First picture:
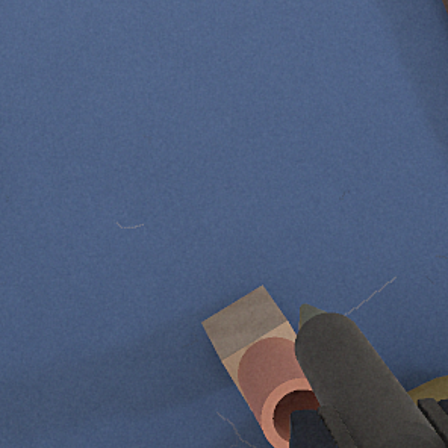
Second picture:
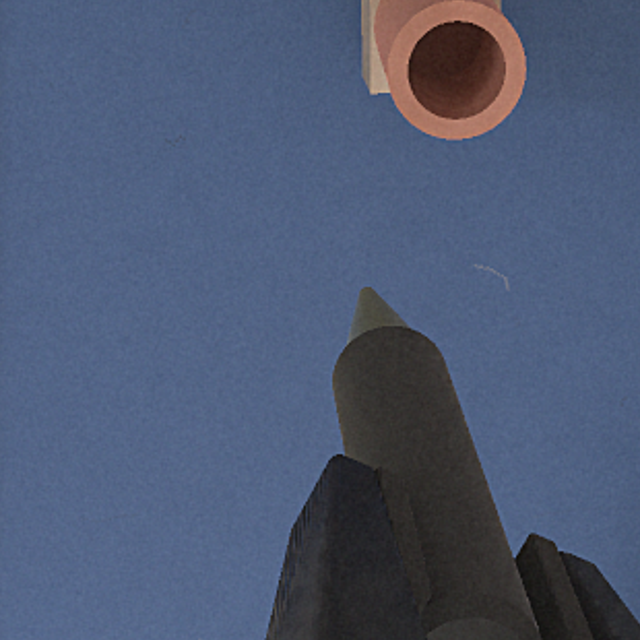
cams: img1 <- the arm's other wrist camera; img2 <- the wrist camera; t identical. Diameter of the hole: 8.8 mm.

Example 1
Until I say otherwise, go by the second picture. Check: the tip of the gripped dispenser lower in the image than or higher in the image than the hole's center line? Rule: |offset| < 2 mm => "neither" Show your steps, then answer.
Tip at (367, 295), hole at (456, 70)
Gap along the axis ≈ 9.4 mm
Pushed straight in, it lands at (362, 264)
Its miss has a component of 192.1 px down in the image
Scale that way ≈ 10.77 px/mm
Offset = 192.1 / 10.77 = 17.8 mm
Answer: lower
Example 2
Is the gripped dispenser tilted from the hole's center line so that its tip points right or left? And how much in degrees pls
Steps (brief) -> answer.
Tip at (367, 295)
50 mm back along its center line: (438, 561)
If it were straight, that would be at (406, 538)
The difference has a component of 32.2 px right
At about 15.86 px/mm, that's 32.2 / 15.86 = 2.0 mm
Its back end leans asin(2.0 / 50) = 2° that way, so its tip points left
Answer: left, 2 deg
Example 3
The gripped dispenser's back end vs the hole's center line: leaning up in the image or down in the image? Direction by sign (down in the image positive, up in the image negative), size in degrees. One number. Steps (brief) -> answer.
Tip at (367, 295)
50 mm back along its center line: (438, 561)
If it were straight, that would be at (406, 538)
The difference has a component of 23.9 px down in the image
At about 14.35 px/mm, that's 23.9 / 14.35 = 1.7 mm
Its back end leans asin(1.7 / 50) = 2° that way, so its tip points up in the image
Answer: +2
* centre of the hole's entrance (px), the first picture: (300, 416)
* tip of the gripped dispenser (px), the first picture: (305, 308)
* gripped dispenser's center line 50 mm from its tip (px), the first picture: (377, 423)
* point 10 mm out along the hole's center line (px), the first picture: (314, 439)
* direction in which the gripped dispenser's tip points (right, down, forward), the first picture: [-0.10, -0.16, 0.98]
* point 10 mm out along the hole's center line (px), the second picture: (467, 93)
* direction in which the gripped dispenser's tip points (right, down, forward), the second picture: [-0.09, -0.40, 0.91]
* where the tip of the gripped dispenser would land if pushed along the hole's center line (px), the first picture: (292, 292)
